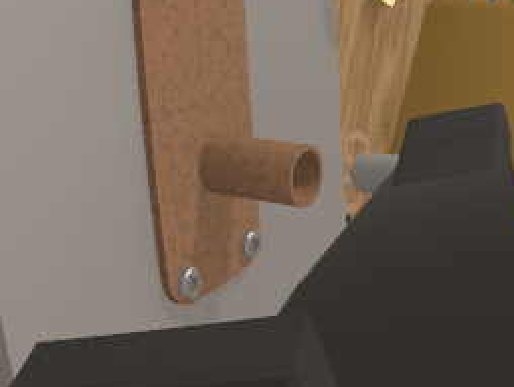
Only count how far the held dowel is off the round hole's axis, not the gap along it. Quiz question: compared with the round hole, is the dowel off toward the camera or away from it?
Away from it

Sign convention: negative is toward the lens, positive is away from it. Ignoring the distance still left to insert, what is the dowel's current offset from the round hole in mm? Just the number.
11.5

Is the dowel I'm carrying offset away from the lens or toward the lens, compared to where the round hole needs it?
It's offset away from the lens.

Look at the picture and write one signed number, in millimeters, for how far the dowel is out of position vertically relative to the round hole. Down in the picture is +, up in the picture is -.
-2.2 mm

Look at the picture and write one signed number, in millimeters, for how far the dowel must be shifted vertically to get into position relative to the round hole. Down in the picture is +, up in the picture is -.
+2.2 mm

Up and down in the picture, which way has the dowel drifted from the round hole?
Up

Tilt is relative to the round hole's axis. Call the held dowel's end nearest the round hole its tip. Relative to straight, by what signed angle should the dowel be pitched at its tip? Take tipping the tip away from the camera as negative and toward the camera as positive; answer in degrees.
+11°
